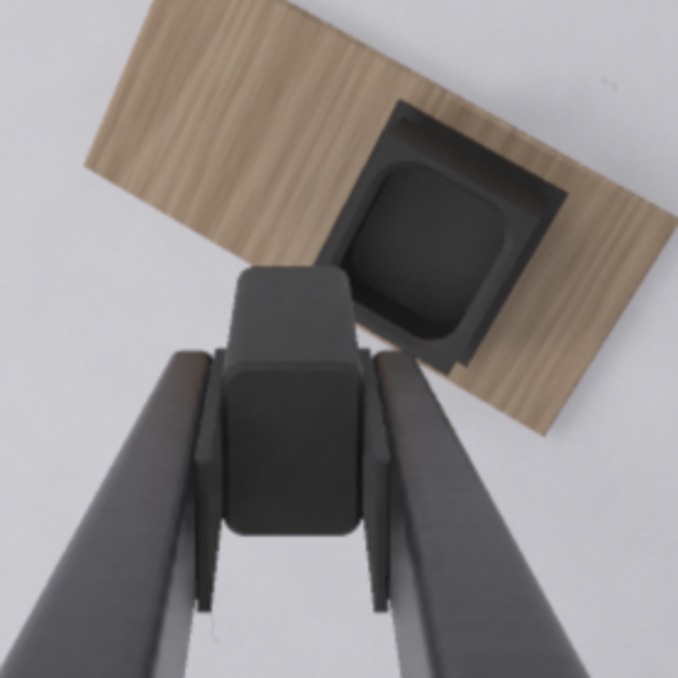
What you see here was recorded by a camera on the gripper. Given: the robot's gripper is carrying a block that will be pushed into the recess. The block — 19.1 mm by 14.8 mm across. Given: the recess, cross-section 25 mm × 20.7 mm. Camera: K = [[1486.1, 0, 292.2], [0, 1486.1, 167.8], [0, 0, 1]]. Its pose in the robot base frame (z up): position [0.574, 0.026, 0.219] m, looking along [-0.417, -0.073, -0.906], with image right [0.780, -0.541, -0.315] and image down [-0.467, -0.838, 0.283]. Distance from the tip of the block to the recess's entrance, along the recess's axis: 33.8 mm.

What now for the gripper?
Swing the block's back end 18.2° left and 7.9° toward the bottom of the picture, pivoting on its tip. Twist it 26.6° clockwise, as seen from its back end. Move the block 8.8 mm right. Then push it straight in.
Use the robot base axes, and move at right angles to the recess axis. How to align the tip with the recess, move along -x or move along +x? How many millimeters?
+x, 7.1 mm
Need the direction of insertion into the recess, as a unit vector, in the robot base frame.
[0.00, 0.00, -1.00]
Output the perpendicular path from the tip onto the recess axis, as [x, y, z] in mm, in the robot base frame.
[7.1, -5.2, 0.0]
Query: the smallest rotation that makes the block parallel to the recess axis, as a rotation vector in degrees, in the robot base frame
[-4, -20, 0]
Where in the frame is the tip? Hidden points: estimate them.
(292, 334)
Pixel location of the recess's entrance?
(418, 257)
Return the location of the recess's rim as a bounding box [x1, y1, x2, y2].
[325, 155, 516, 356]
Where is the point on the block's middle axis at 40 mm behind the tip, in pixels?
(292, 438)
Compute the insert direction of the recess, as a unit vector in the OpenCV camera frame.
[0.32, -0.28, 0.91]
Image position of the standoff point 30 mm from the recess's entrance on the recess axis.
(364, 333)
